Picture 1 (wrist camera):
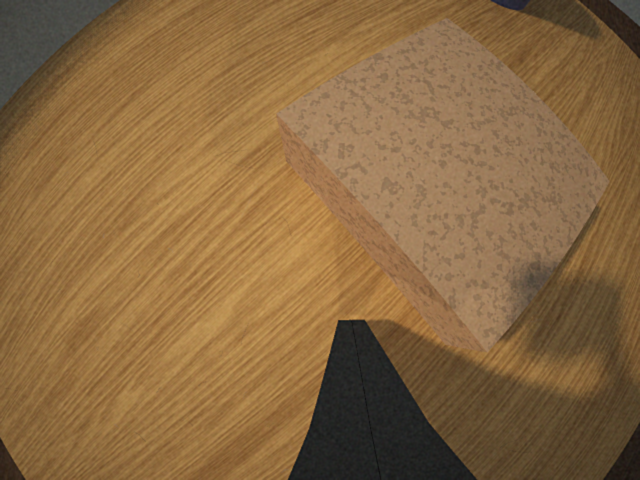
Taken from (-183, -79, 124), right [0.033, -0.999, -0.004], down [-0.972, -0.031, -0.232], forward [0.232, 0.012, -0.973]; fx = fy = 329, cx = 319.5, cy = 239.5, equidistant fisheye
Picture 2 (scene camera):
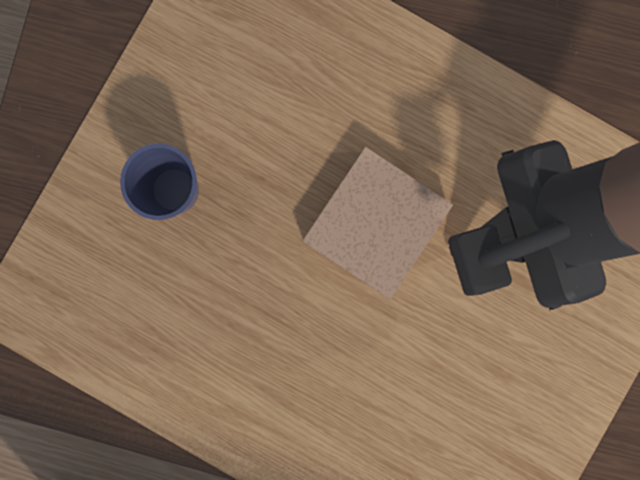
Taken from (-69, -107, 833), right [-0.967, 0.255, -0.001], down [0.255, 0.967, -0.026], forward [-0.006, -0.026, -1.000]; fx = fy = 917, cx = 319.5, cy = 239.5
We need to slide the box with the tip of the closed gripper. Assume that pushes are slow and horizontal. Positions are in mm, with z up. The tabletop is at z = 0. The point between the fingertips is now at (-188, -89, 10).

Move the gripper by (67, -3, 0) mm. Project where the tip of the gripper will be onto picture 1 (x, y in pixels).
(358, 154)

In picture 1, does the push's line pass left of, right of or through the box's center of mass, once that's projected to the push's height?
Left of it

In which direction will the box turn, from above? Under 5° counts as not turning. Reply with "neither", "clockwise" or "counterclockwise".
clockwise
